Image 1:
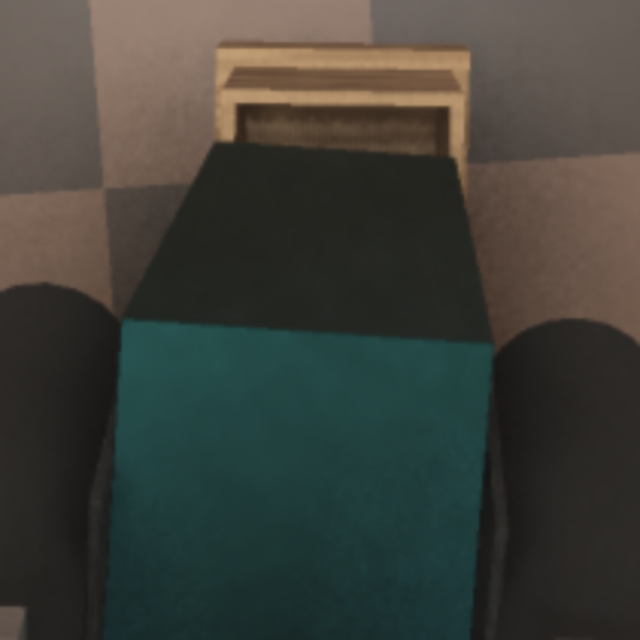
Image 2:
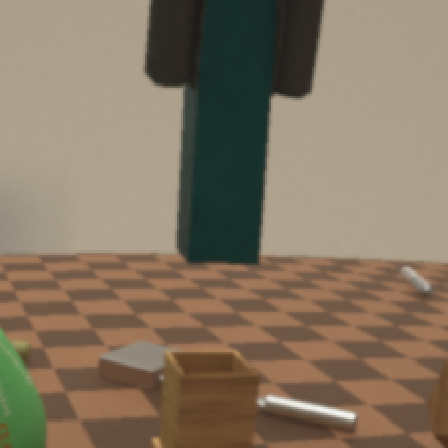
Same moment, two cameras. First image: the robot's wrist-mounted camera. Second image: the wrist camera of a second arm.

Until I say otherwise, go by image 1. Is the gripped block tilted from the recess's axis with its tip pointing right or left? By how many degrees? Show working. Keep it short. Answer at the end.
Tip at (327, 267)
50 mm back along its center line: (309, 405)
If it were straight, that would be at (322, 385)
The difference has a component of 13.0 px left
At about 15.58 px/mm, that's 13.0 / 15.58 = 0.8 mm
Its rear end leans asin(0.8 / 50) = 1° that way, so its tip points right
=> right, 1°
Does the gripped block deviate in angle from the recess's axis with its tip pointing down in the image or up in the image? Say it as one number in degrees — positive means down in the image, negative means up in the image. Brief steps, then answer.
Tip at (327, 267)
50 mm back along its center line: (309, 405)
If it were straight, that would be at (322, 385)
The difference has a component of 19.1 px down in the image
At about 15.34 px/mm, that's 19.1 / 15.34 = 1.2 mm
Its rear end leans asin(1.2 / 50) = 1° that way, so its tip points up in the image
=> -1
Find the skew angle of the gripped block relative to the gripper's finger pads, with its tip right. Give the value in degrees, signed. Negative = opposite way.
1
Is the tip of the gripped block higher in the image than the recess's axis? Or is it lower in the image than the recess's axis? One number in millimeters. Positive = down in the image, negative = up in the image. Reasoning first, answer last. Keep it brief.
Tip at (327, 267), recess at (341, 211)
Gap along the axis ≈ 32.3 mm
Pushed straight in, it lands at (329, 216)
Its miss has a component of 4.5 px down in the image
Scale that way ≈ 10.26 px/mm
Offset = 4.5 / 10.26 = 0.4 mm
=> 0.4
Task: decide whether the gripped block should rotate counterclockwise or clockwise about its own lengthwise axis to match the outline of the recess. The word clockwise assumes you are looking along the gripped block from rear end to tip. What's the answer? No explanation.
counterclockwise
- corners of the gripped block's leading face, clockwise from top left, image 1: (214, 140), (455, 156), (438, 392), (199, 376)
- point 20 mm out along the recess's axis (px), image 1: (341, 241)
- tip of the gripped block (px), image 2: (216, 256)
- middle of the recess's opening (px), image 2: (210, 362)
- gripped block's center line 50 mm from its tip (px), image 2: (226, 82)
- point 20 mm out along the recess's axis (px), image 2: (216, 297)
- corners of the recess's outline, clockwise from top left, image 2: (169, 352), (234, 352), (254, 373), (185, 374)
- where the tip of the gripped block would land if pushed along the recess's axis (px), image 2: (207, 363)
